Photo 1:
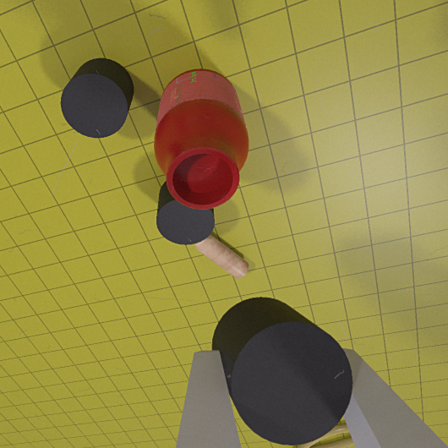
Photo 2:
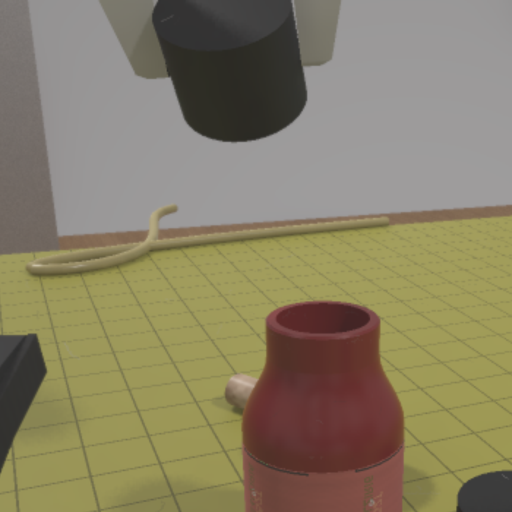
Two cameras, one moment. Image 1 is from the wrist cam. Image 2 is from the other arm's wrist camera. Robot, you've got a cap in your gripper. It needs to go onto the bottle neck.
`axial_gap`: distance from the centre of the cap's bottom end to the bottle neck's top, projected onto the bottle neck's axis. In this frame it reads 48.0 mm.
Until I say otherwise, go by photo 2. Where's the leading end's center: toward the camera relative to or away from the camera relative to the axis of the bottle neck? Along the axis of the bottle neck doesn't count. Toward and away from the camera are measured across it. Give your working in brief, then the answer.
Photo 2: leading end at (244, 100), bottle neck at (323, 317)
Photo 1: leading end at (260, 346), bottle neck at (202, 180)
Let g be the gap along the axis, d the offset away from photo 2's camera, and s the offset to the right in photo 2
s ≈ -18.2 mm
In photo 2 it looks 56.3 mm out along the axis: 0.95 g + 0.33 d + 0.02 s = 56.3
In photo 1 it looks 55.3 mm out along the axis: 0.53 g + 0.85 d - 0.05 s = 55.3
Solving: g = 47.8 mm, d = 34.2 mm
=> away

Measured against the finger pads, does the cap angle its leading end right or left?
right

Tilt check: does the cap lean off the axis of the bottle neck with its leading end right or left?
right

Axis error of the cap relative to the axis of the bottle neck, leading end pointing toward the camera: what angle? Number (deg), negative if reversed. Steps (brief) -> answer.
If it were straight, the cap would be seen about 86° from end-on
It's seen about 53° from end-on
Its rear end leans 86 - 53 = 33° toward the camera, so its leading end points away from the camera
=> -33

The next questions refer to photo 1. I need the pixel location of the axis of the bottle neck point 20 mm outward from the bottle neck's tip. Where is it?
(204, 210)

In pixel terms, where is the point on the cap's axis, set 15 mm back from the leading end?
(277, 365)

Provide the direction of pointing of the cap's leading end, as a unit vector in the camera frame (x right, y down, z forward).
[-0.04, 0.01, 1.00]

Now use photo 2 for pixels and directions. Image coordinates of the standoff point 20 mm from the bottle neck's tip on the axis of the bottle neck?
(322, 237)

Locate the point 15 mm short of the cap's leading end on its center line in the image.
(232, 50)

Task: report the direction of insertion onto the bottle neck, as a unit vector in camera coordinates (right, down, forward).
[-0.03, 0.93, 0.36]

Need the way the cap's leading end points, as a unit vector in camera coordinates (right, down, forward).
[0.04, 0.57, 0.82]

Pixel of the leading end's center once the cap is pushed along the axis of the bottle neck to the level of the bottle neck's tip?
(252, 278)

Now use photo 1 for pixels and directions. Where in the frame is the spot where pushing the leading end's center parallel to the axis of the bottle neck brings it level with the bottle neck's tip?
(244, 249)

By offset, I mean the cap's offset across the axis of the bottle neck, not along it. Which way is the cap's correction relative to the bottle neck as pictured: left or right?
Left

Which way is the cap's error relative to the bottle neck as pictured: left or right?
Right
